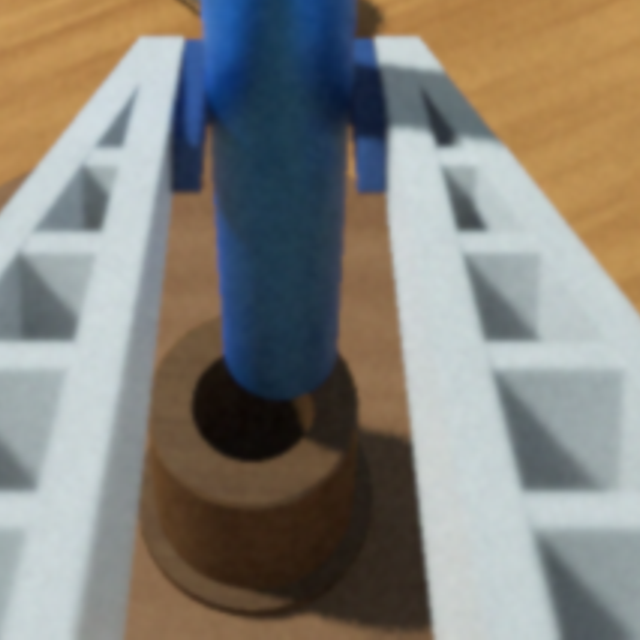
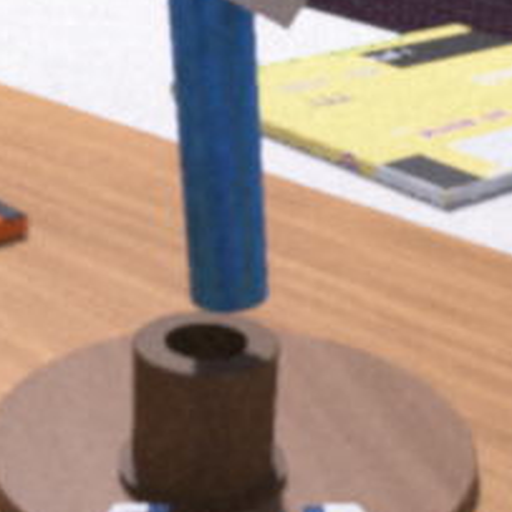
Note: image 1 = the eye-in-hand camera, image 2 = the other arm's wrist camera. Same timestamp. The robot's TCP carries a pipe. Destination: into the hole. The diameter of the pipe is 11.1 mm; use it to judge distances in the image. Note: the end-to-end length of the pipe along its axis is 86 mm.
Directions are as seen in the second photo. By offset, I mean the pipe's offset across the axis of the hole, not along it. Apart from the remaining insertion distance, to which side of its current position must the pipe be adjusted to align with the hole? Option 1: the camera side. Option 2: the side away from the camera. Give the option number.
2
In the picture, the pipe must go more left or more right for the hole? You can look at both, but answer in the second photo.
More left
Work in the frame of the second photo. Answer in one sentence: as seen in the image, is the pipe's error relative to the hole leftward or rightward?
Its error is rightward.
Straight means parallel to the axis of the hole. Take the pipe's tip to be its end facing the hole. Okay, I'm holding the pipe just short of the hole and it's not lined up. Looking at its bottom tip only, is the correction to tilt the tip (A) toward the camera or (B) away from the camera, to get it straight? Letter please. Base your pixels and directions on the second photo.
A
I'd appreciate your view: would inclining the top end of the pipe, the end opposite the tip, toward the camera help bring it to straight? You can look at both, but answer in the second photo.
No
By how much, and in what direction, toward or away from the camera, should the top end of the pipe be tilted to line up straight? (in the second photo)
2° away from the camera
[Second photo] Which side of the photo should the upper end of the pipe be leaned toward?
The right.
